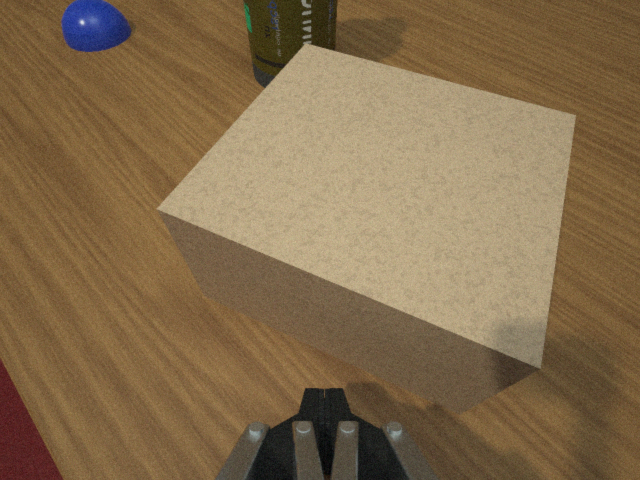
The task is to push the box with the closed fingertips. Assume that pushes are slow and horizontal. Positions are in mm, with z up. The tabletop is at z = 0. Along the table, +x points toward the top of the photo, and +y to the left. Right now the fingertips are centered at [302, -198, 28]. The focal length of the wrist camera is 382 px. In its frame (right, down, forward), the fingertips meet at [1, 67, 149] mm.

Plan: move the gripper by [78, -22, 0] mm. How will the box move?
It slides along with almost no turn.
